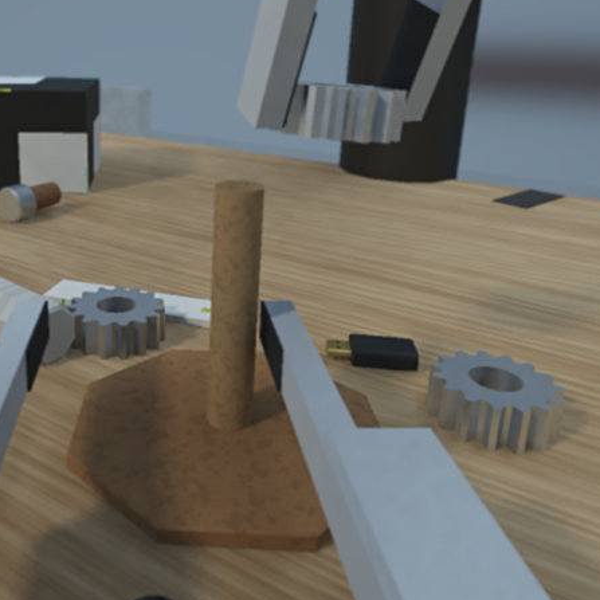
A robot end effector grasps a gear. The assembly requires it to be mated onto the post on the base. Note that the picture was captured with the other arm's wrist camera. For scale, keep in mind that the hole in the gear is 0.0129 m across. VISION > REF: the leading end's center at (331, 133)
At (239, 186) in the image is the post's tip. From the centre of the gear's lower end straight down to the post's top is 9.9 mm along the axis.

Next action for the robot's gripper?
Swing the gear's back end 3° left and 3° towards the camera, pivoting on its leading end. Shift the gear 20.3 mm left and 18.5 mm towards the camera. Then push it straight on.
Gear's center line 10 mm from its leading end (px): (337, 91)
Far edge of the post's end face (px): (241, 180)
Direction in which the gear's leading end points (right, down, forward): [-0.07, 0.97, 0.23]
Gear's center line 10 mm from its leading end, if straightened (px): (335, 91)
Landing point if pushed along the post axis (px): (328, 173)
